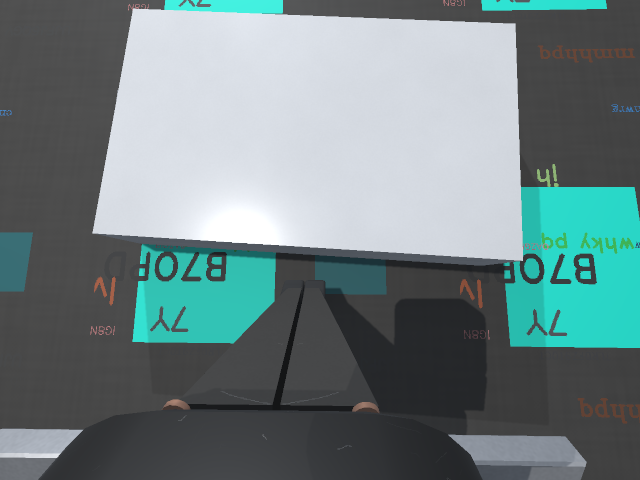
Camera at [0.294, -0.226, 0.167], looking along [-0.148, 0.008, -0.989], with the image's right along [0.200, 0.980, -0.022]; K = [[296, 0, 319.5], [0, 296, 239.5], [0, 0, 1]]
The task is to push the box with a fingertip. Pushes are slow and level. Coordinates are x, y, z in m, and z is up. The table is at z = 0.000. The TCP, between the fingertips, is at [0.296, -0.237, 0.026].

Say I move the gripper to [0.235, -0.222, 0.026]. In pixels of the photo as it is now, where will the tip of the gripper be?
[309, 164]

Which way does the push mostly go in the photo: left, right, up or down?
up

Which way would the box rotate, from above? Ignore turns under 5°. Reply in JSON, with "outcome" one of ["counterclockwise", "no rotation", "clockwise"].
{"outcome": "no rotation"}
